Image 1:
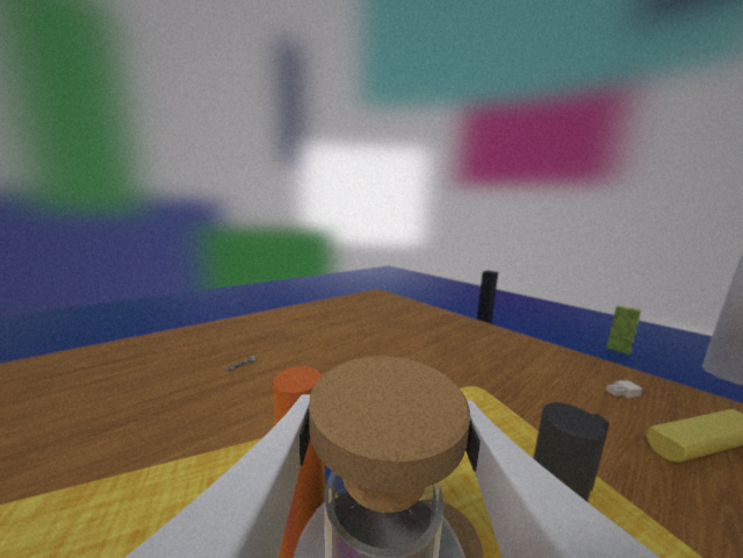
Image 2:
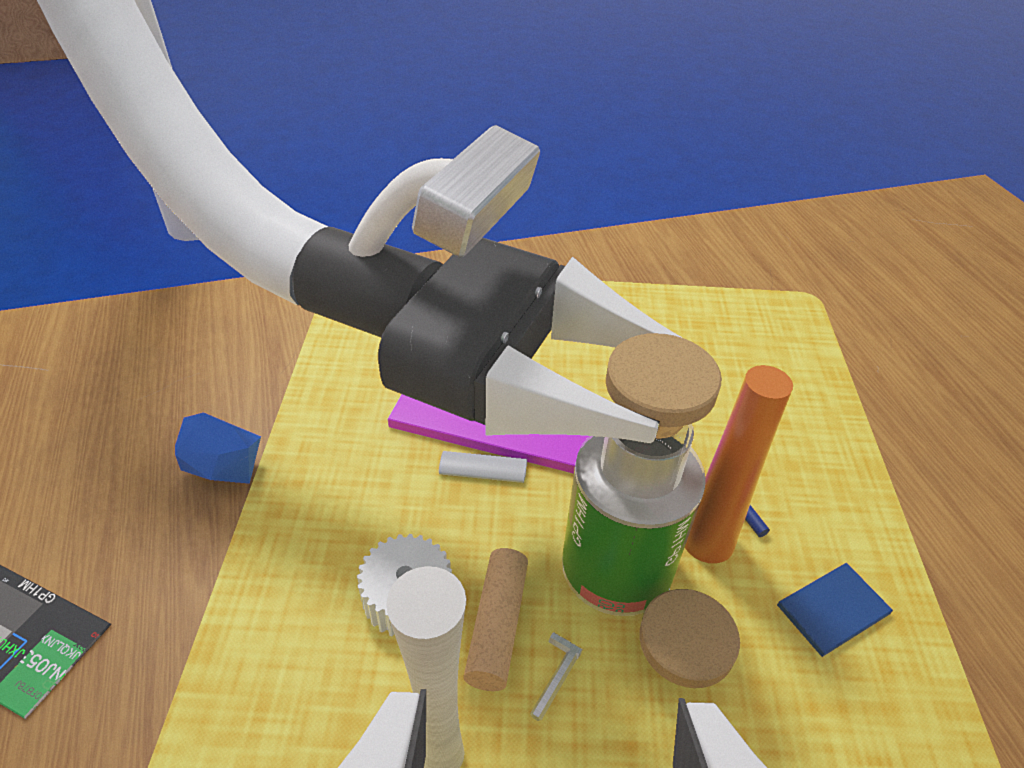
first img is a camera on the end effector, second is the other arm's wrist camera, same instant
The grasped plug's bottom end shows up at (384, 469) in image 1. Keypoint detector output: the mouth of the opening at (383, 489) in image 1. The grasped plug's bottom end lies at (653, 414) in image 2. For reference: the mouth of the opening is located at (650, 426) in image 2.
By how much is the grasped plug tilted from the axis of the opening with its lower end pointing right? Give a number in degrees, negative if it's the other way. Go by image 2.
0
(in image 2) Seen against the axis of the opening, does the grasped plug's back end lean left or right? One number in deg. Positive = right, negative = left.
0
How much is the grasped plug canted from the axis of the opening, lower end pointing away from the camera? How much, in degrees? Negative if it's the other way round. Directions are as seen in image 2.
0
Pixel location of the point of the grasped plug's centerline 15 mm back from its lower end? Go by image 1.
(386, 429)
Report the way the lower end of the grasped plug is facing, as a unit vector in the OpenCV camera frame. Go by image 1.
[-0.03, 0.98, 0.22]
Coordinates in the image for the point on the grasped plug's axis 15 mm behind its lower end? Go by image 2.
(659, 390)
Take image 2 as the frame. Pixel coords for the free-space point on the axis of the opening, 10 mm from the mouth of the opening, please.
(654, 411)
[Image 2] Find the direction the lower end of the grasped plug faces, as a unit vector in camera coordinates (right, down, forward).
[-0.03, 0.70, 0.71]
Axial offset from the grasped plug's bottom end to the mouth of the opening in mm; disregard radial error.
8 mm
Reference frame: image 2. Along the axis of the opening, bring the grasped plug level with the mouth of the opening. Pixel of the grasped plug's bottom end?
(650, 426)
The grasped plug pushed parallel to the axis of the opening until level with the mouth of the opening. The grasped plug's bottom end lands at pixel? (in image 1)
(383, 489)
